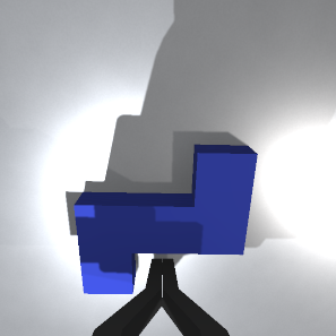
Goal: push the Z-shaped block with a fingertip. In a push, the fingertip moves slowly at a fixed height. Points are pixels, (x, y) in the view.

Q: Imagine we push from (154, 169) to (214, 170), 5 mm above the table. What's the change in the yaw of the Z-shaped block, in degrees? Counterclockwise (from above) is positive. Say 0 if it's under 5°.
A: -14
